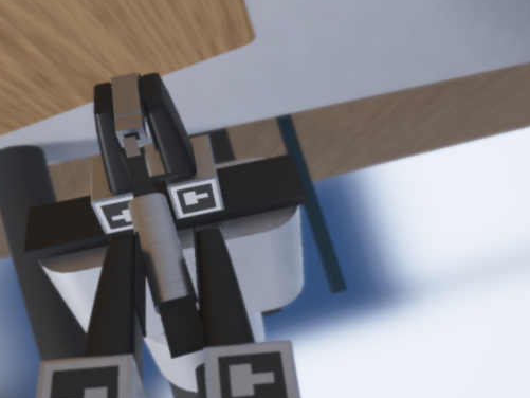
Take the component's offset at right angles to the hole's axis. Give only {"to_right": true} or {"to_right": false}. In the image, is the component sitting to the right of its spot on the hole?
{"to_right": false}

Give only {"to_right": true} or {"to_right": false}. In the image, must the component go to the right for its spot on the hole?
{"to_right": true}

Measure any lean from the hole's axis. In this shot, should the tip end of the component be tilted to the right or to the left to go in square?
It should be tilted to the right.

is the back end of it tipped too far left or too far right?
right

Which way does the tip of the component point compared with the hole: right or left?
Left

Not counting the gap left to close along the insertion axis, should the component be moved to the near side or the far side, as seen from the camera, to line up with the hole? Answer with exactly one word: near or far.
far

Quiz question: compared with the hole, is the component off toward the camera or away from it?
Toward it

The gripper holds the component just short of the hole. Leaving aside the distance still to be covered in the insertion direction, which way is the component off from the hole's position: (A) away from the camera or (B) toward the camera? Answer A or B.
B
